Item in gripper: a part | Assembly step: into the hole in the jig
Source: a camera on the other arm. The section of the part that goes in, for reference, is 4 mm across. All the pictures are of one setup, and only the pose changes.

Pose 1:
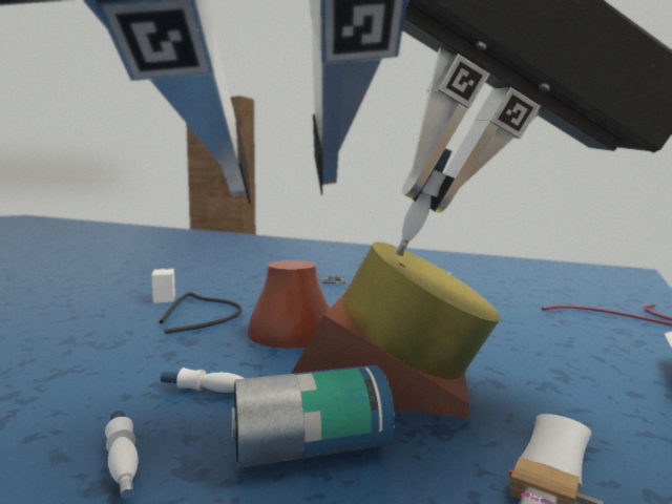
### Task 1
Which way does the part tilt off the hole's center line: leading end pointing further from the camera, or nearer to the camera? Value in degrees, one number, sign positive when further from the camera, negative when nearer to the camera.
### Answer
2
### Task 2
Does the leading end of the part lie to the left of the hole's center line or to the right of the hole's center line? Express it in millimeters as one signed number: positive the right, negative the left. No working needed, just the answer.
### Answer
-3.8
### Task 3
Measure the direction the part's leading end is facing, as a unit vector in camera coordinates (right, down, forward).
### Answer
[-0.36, 0.90, 0.26]
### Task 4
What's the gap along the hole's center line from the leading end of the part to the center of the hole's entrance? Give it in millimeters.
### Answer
5.5 mm

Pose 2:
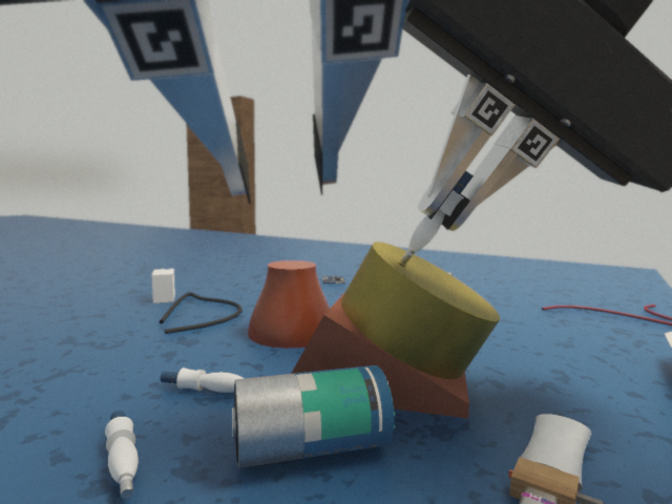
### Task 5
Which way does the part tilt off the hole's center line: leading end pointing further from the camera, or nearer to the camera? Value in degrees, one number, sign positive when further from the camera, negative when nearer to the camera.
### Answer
1
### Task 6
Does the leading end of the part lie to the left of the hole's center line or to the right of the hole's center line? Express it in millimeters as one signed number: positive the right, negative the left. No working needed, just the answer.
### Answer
-0.1
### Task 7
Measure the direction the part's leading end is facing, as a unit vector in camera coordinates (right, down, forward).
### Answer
[-0.54, 0.80, 0.27]
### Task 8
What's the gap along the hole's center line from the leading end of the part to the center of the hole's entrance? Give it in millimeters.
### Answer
1.1 mm

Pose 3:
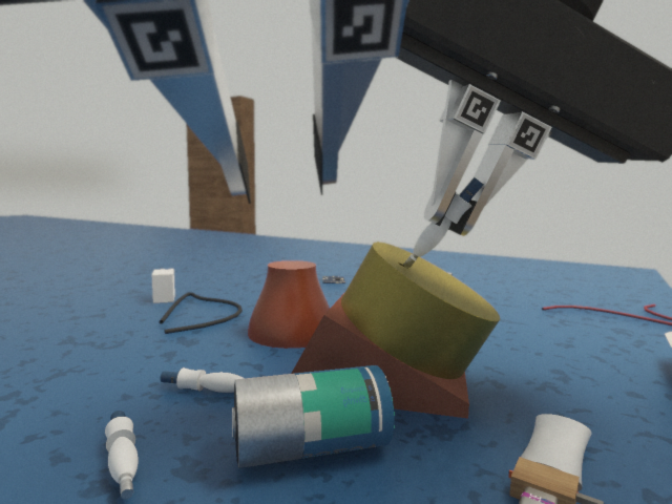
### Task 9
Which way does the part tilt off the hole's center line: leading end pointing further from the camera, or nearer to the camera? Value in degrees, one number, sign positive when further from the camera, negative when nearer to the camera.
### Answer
6
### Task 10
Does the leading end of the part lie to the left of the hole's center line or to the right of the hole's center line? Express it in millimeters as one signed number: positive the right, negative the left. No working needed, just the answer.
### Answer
2.3
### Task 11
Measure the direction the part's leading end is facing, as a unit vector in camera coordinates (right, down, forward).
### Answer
[-0.57, 0.75, 0.35]
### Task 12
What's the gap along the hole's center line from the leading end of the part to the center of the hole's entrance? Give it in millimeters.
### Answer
0.5 mm

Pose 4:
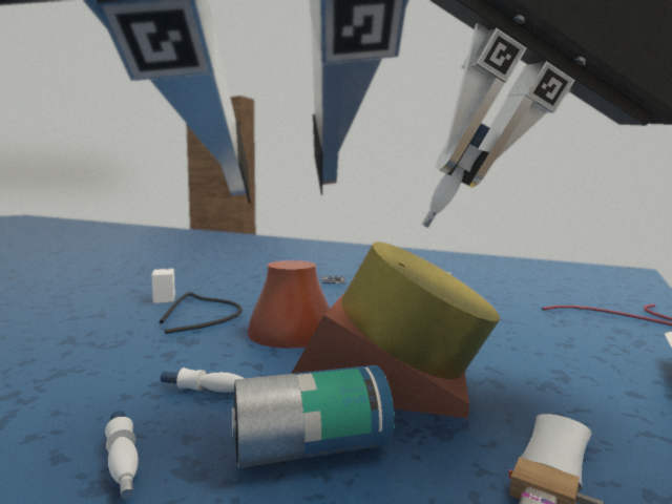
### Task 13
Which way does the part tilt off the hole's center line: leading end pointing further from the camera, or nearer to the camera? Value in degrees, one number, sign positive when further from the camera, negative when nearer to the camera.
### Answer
0
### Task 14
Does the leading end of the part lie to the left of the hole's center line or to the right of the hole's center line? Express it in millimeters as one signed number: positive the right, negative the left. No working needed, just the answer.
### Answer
0.0
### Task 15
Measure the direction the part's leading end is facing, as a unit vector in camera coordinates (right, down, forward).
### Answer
[-0.47, 0.85, 0.24]
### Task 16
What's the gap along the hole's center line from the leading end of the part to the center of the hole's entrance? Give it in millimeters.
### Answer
23.8 mm

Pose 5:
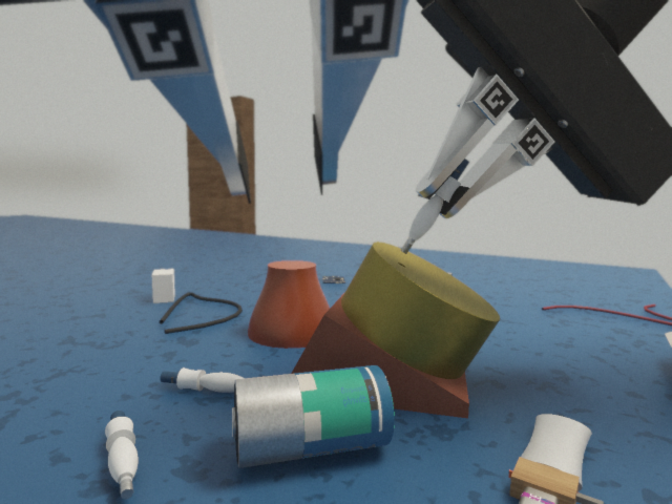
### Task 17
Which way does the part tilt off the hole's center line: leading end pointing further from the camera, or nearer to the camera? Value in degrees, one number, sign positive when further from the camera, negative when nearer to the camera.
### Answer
-3
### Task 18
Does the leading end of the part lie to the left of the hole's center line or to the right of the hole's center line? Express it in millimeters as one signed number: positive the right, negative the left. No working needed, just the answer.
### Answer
-2.7
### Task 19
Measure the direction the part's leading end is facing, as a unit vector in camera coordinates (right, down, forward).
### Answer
[-0.52, 0.83, 0.19]
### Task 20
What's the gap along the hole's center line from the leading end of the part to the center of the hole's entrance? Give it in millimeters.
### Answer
6.2 mm

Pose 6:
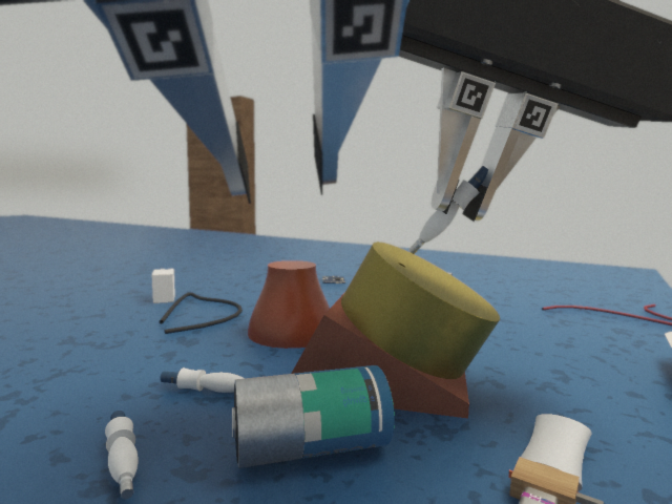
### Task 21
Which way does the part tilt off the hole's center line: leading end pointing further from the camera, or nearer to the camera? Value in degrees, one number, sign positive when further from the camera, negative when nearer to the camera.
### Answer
-5
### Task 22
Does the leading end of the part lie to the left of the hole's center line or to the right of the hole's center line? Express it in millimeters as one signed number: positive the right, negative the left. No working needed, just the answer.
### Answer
0.8
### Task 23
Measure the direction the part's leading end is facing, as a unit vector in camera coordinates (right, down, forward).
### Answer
[-0.65, 0.74, 0.17]
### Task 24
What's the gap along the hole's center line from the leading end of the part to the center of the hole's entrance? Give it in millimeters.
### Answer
8.2 mm

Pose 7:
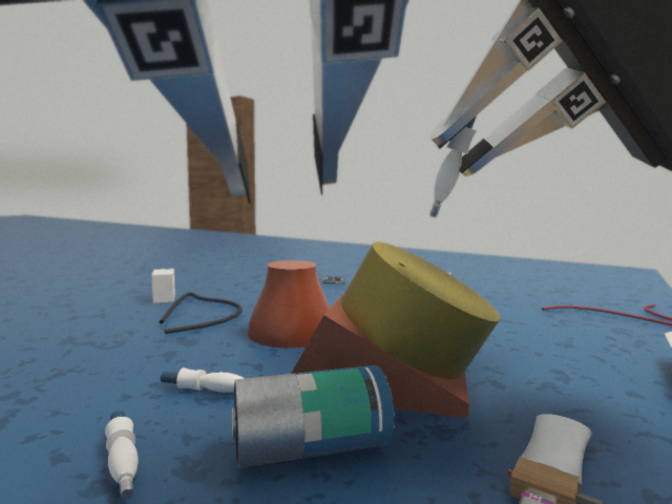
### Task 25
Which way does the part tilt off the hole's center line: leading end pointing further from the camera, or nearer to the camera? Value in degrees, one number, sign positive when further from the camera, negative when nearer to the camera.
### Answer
7
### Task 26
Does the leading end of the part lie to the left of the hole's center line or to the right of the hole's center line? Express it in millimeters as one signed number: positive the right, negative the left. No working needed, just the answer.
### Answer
1.0
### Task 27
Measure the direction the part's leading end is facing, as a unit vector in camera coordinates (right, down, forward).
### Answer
[-0.28, 0.91, 0.31]
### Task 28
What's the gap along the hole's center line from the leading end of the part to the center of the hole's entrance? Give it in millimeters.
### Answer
30.3 mm

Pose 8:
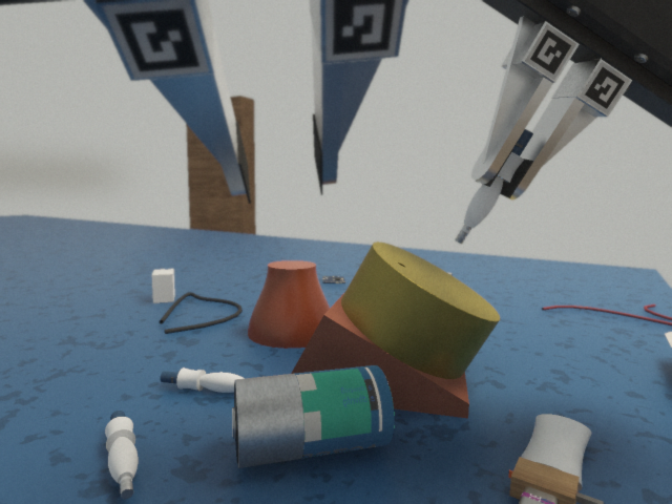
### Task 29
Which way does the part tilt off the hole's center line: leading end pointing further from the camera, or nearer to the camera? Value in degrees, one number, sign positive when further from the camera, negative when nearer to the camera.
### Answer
0
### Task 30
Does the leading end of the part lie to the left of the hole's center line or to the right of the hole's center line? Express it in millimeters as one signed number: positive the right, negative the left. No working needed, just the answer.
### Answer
17.9
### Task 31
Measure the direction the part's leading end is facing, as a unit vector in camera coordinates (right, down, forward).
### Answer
[-0.47, 0.85, 0.24]
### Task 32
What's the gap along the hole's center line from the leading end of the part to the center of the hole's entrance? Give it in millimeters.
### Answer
26.7 mm
